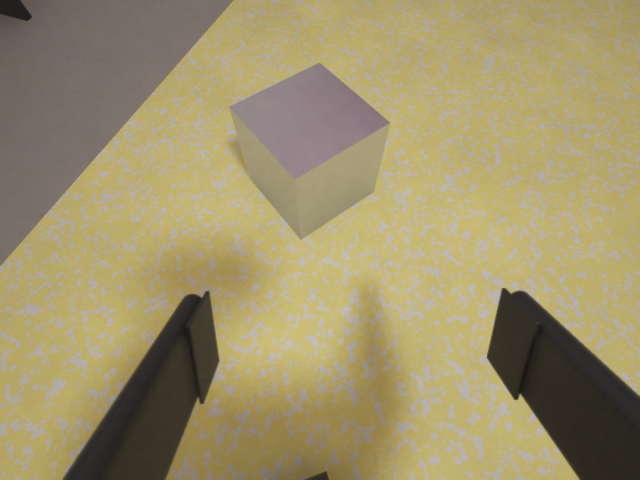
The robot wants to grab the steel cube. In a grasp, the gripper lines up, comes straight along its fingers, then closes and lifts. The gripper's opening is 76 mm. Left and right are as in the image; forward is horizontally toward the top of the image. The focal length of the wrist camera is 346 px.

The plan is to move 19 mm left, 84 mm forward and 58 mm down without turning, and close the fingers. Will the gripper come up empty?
Yes.
